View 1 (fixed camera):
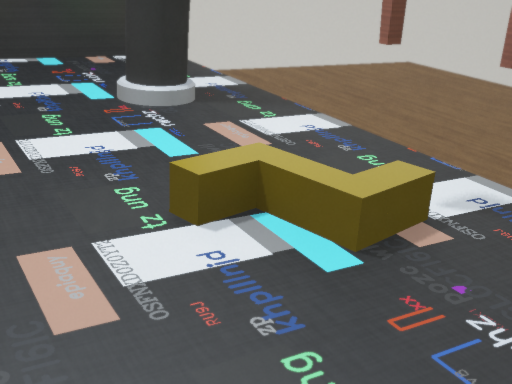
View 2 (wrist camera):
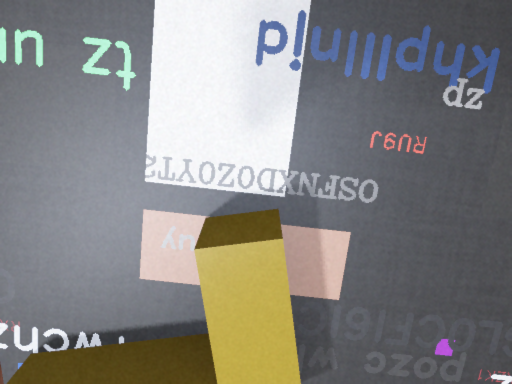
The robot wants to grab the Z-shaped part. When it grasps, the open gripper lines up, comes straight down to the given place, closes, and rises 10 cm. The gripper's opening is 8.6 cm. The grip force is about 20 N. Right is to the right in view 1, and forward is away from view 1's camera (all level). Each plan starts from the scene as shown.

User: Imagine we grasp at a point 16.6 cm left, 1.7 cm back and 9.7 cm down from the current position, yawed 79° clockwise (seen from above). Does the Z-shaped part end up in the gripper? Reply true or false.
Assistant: false

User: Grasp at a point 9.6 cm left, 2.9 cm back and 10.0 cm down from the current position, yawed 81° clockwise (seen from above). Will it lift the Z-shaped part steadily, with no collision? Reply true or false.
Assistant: true

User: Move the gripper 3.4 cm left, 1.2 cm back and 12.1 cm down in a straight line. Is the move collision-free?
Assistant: No
